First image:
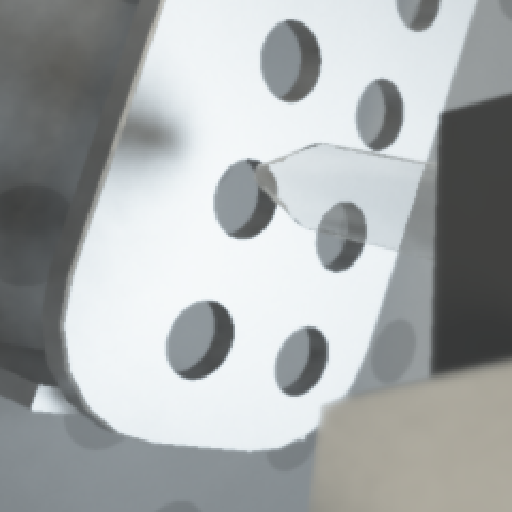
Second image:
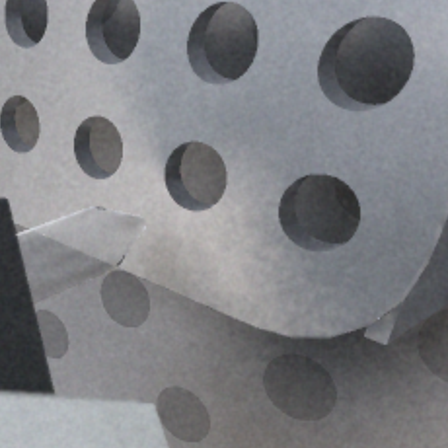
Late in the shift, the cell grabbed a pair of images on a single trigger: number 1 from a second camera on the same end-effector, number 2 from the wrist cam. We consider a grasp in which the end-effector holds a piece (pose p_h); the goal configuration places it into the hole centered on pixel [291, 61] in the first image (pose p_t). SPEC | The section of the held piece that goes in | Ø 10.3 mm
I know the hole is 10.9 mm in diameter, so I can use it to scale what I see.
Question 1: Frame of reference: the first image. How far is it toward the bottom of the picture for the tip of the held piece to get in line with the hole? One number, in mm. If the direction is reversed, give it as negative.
-14.6

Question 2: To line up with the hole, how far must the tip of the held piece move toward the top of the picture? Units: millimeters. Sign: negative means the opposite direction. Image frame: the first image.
14.6

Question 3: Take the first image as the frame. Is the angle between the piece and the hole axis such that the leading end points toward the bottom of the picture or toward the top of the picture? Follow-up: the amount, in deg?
0 degrees

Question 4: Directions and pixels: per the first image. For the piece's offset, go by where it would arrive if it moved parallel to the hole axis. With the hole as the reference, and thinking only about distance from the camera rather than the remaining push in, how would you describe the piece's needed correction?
Further from the camera

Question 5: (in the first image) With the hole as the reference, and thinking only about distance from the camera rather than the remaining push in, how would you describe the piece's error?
Closer to the camera than the target

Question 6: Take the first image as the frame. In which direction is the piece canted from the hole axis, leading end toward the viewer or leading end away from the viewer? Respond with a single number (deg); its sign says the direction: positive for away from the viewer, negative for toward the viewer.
-1
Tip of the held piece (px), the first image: (262, 174)
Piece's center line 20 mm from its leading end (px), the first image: (387, 201)
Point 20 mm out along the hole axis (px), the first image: (407, 77)
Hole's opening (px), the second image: (97, 148)
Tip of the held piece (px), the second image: (139, 223)
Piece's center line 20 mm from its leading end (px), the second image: (48, 259)
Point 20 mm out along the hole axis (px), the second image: (12, 176)
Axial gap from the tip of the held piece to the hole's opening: 8.2 mm
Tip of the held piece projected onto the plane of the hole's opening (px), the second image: (172, 209)
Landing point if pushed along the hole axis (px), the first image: (217, 164)
